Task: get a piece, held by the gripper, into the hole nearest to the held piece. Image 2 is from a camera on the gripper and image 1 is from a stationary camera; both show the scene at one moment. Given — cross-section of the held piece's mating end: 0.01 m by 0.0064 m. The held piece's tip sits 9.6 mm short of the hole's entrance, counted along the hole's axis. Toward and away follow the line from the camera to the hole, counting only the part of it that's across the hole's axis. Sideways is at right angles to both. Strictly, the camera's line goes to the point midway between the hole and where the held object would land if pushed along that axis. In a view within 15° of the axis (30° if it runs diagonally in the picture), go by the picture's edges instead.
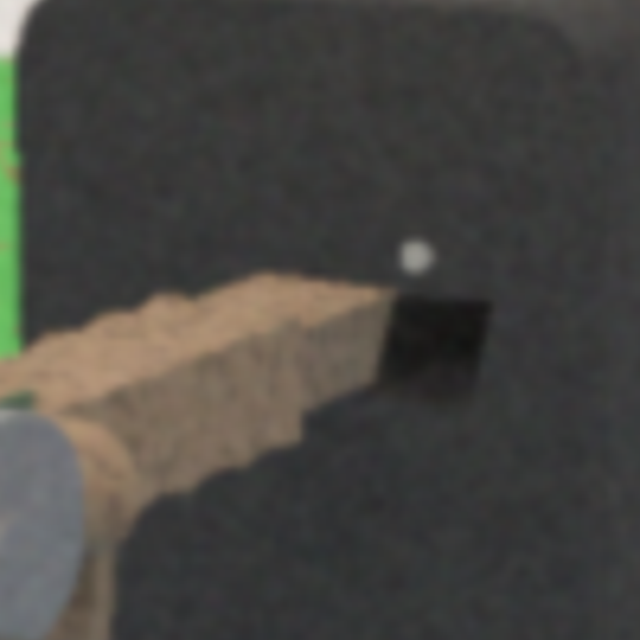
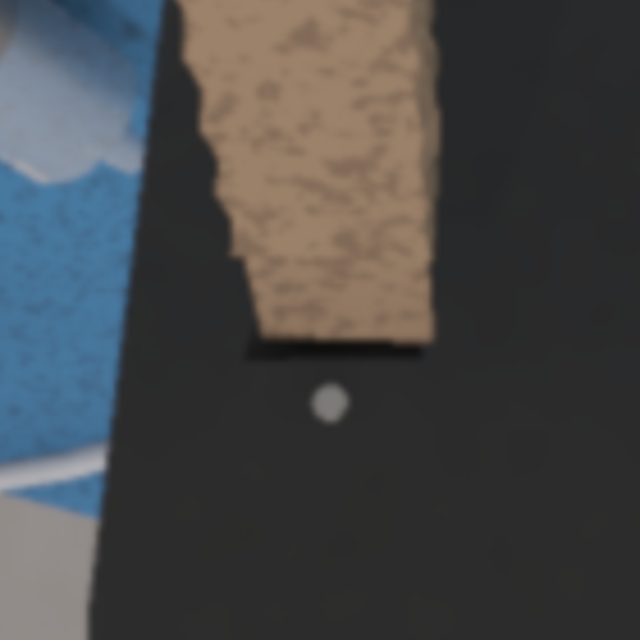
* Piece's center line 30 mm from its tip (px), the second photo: [319, 43]
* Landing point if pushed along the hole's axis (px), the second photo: [367, 348]
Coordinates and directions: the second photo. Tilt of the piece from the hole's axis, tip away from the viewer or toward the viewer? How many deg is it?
Away, 1 degree
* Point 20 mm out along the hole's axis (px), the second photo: [300, 162]
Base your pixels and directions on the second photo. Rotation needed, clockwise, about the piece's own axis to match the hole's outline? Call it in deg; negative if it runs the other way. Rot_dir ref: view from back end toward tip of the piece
-2
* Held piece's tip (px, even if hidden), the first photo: [330, 328]
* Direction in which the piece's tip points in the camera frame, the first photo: [0.48, -0.14, 0.86]
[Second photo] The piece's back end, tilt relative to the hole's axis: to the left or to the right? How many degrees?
Right, 2 degrees
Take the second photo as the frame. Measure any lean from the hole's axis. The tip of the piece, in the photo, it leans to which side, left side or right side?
left
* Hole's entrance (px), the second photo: [336, 300]
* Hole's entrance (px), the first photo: [418, 349]
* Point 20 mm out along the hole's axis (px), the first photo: [292, 406]
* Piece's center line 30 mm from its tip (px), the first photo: [110, 415]
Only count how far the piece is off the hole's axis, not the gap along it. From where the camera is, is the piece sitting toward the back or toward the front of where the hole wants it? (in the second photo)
front
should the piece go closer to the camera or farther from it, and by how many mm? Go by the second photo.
farther from the camera, 4 mm
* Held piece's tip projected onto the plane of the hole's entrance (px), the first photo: [389, 302]
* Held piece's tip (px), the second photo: [352, 288]
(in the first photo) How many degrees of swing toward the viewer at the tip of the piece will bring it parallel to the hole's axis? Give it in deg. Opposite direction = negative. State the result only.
-2
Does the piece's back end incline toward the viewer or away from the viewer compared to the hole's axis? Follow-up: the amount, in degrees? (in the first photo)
Away, 2 degrees
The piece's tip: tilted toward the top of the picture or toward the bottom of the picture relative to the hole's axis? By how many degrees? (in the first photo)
Down, 1 degree
